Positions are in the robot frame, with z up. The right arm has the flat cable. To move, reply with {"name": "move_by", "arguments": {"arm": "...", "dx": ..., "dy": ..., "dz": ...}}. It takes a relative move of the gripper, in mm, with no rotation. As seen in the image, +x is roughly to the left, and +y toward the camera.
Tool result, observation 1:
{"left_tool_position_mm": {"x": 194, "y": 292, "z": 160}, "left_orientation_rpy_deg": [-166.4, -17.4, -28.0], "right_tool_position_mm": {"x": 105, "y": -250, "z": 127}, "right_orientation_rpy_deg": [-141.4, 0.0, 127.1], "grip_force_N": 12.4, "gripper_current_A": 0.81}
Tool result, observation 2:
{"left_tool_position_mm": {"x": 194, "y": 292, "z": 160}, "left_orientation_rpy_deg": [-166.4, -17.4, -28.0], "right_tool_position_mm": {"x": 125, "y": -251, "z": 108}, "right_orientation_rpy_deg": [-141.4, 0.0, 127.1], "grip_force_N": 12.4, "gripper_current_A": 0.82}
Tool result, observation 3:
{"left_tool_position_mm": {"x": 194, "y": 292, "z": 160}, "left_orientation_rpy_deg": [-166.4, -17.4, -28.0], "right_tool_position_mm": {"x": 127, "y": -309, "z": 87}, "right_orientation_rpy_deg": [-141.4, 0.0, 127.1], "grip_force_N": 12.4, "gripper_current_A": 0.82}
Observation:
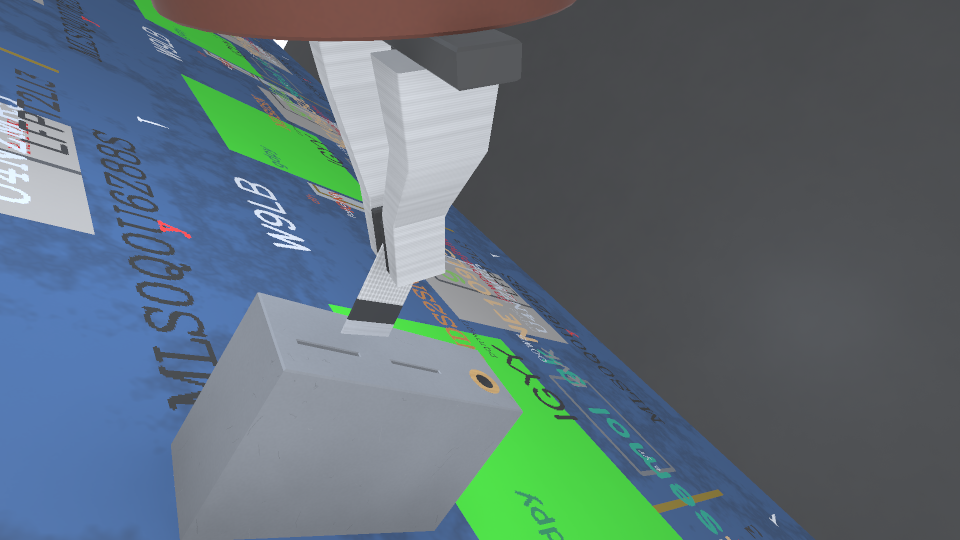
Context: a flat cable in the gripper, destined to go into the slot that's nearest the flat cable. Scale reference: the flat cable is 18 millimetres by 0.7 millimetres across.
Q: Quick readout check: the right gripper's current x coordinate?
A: 127

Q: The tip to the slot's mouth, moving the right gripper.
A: {"name": "move_by", "arguments": {"arm": "right", "dx": 6, "dy": 3, "dz": -7}}

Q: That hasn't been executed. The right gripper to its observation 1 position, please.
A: {"name": "move_by", "arguments": {"arm": "right", "dx": -22, "dy": 59, "dz": 40}}
